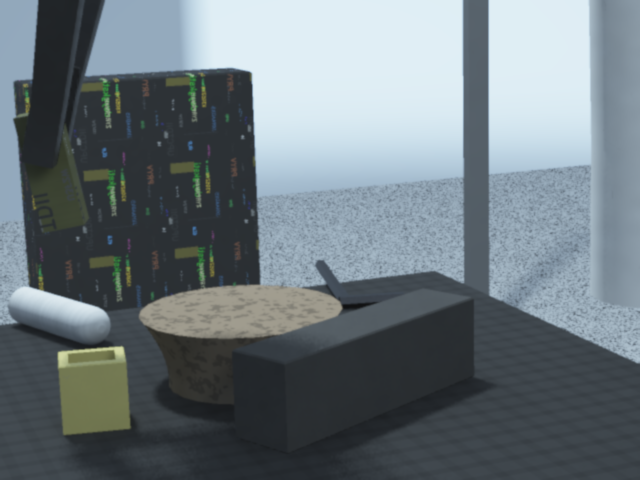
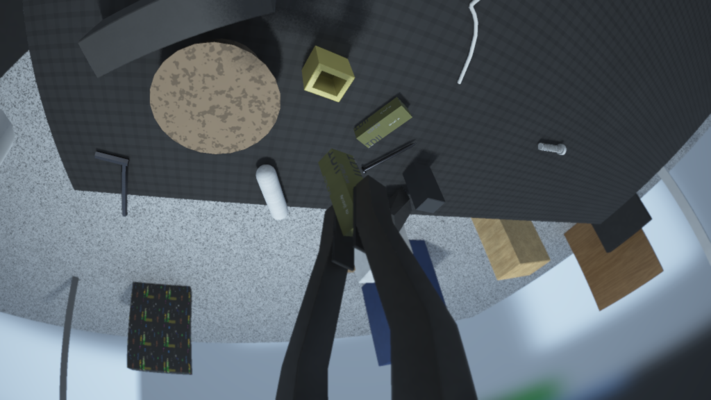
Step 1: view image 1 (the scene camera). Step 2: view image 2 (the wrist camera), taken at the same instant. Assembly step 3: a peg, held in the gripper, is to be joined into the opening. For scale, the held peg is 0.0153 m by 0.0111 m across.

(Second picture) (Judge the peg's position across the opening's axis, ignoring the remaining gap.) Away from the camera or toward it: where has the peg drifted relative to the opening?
Away from it
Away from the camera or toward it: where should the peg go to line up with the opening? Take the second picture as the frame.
Toward it
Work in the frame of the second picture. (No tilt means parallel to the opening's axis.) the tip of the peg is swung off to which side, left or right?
left
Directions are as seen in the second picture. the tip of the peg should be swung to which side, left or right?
right
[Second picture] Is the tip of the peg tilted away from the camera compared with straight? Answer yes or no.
no
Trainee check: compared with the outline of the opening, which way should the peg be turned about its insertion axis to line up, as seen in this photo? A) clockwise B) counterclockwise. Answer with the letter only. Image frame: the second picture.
B
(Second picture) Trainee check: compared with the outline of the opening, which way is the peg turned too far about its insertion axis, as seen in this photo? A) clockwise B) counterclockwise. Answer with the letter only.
A
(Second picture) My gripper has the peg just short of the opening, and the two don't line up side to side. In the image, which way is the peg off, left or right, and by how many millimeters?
Left, 5.5 mm
